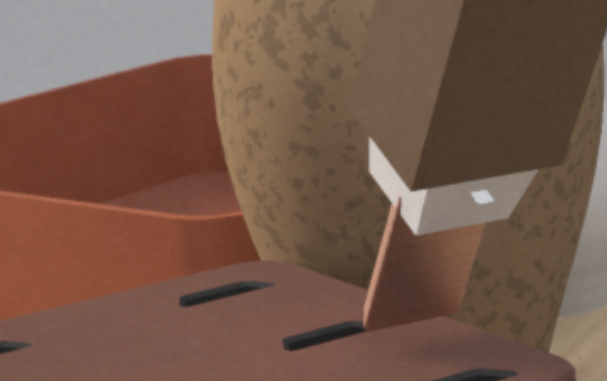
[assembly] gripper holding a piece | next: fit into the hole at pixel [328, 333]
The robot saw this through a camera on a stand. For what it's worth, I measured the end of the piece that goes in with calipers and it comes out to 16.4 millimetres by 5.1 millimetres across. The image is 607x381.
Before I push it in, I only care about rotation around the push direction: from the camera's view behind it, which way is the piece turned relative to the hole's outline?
Clockwise
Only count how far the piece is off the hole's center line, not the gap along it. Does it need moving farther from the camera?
Yes.
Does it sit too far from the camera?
No.
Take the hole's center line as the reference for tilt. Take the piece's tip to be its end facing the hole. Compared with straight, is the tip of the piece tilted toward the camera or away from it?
The tip is tilted 26.1° away from the camera.
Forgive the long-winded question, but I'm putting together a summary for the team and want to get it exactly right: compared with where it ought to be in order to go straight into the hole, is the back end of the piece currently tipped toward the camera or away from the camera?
Toward
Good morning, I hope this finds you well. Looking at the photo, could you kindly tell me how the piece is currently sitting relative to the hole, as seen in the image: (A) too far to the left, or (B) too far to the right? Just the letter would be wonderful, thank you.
B
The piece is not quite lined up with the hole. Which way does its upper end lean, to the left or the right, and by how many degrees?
To the right, 14.8°
